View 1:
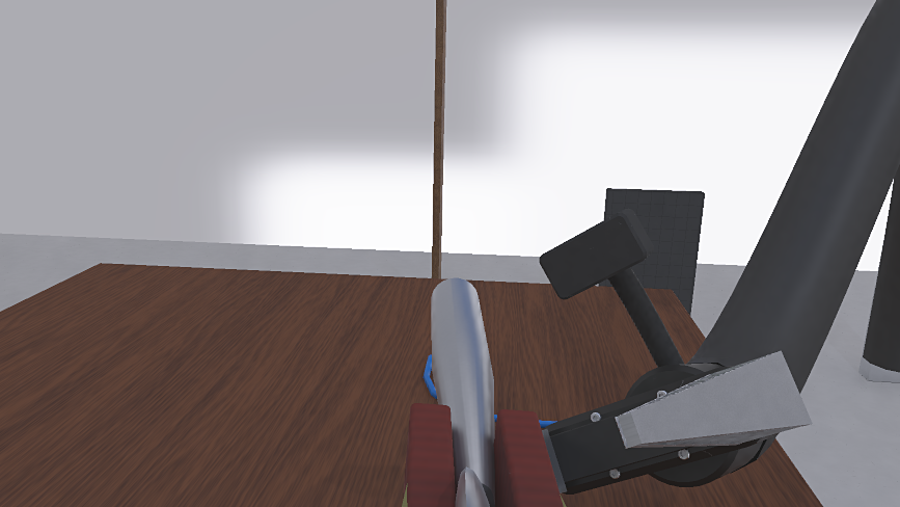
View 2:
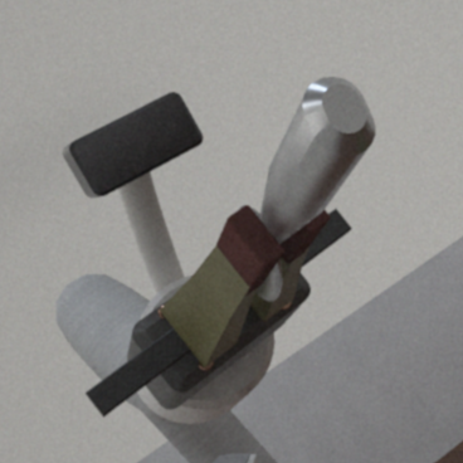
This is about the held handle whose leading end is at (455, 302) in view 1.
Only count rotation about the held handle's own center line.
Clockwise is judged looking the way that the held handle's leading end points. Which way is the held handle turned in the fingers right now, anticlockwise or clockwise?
Anticlockwise

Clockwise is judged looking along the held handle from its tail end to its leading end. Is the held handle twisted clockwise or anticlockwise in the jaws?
Anticlockwise

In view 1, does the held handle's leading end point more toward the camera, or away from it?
Away
